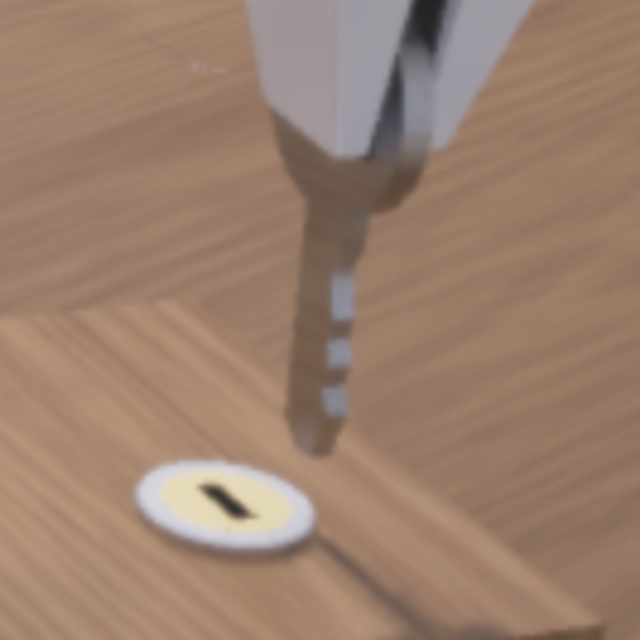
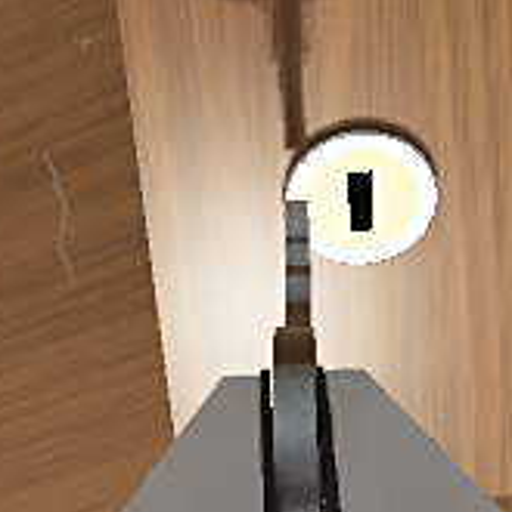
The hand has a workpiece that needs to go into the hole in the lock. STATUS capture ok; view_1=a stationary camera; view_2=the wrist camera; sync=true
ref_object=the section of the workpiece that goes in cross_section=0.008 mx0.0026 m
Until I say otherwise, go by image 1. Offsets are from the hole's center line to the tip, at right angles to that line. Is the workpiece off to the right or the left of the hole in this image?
The right

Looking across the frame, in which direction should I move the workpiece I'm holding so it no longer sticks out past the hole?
To the left.

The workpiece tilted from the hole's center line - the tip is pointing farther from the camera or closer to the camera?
closer

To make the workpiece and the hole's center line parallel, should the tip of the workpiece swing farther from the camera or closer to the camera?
farther
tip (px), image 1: (313, 453)
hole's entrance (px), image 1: (225, 501)
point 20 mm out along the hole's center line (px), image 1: (248, 329)
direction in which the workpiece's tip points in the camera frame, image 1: [-0.05, 0.98, 0.20]
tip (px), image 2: (297, 208)
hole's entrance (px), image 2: (360, 201)
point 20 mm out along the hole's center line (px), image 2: (377, 292)
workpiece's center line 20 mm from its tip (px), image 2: (298, 323)
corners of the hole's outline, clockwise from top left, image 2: (347, 171), (373, 169), (374, 230), (349, 231)
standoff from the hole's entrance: 6.4 mm
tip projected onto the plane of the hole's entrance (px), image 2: (295, 182)
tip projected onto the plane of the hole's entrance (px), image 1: (305, 507)

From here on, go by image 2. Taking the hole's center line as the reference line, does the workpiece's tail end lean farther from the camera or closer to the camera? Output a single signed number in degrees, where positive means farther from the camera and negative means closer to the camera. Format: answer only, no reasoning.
7
